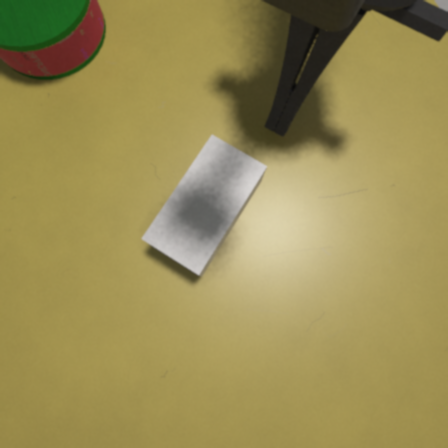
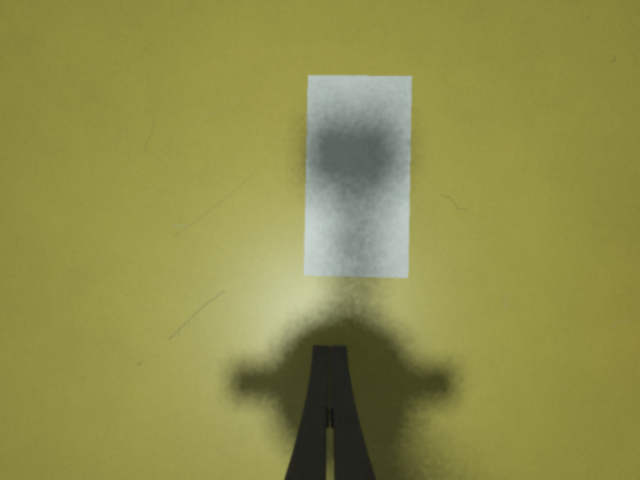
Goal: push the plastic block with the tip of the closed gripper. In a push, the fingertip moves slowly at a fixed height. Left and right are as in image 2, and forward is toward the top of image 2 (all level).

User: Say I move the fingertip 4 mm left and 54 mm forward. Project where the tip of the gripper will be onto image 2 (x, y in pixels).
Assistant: (320, 236)

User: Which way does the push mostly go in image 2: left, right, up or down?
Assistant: up

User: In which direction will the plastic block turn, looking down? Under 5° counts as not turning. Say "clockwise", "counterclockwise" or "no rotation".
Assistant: clockwise

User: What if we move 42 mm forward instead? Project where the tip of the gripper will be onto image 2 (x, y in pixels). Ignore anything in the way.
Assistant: (329, 263)

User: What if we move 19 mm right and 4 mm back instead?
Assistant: (371, 363)
